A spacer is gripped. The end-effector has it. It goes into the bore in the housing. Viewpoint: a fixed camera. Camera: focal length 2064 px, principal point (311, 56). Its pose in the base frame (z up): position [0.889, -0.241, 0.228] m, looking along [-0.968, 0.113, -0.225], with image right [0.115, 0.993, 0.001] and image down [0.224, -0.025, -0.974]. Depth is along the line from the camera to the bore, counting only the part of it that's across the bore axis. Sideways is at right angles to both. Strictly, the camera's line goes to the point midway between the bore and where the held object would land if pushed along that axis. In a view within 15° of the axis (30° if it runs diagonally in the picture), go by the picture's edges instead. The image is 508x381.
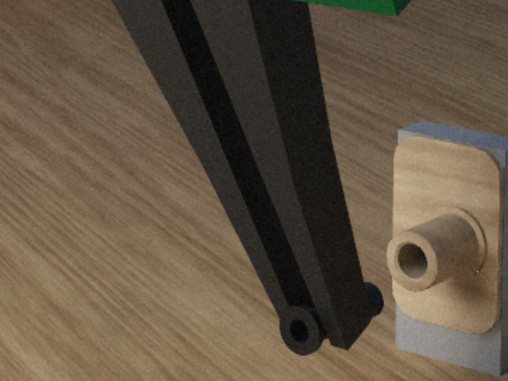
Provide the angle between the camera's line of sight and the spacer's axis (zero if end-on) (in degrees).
41
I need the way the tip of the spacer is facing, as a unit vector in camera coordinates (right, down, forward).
[0.62, -0.18, 0.77]
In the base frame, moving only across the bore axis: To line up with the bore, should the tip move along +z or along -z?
+z
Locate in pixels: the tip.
(369, 299)
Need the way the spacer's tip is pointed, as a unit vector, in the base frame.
[-0.71, 0.70, 0.00]
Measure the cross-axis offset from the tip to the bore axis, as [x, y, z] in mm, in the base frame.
[-0.3, -0.3, 5.4]
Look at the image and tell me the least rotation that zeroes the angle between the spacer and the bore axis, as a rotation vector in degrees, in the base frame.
[0, 0, 0]
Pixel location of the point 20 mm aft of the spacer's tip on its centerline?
(325, 319)
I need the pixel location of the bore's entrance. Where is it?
(411, 261)
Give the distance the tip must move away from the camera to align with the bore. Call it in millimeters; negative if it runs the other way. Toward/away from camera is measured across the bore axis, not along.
-2.4
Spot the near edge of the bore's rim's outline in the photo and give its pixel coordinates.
(423, 256)
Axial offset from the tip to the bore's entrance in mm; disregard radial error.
20.6 mm
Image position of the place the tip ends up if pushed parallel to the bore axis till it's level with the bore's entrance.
(412, 280)
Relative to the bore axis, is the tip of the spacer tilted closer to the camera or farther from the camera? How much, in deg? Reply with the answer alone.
0°
